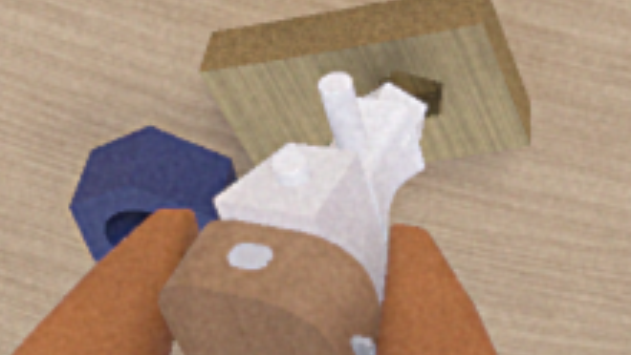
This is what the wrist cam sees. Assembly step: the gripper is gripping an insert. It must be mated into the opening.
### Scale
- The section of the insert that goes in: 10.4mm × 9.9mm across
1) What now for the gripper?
Swing the insert's tail end 15° right, pivoting on its tip. Twist it 7° counterclockwise, as seen from its tail end. Move the insert 1.6 mm right. Then guide it straight in.
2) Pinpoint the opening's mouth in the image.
x=408, y=98
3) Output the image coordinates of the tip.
x=395, y=110
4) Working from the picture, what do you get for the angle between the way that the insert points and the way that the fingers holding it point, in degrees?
15°
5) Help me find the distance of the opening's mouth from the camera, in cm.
16.4 cm
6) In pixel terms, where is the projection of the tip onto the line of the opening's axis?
x=406, y=110
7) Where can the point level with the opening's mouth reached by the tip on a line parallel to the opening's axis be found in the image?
x=396, y=98
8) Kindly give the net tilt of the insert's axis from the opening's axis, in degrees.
15°
